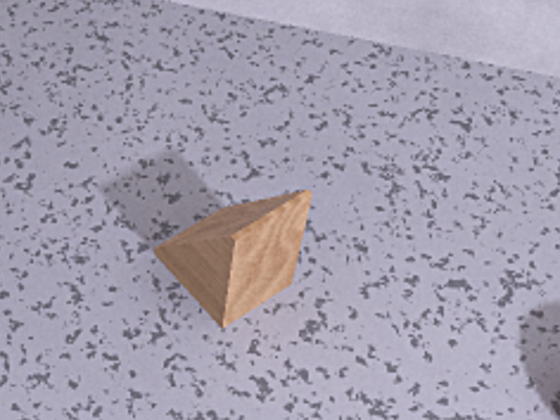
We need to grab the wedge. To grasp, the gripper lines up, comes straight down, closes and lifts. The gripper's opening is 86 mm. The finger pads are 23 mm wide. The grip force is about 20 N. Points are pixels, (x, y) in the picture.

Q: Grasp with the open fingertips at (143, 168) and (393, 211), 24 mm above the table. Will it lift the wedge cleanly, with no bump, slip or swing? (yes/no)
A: no
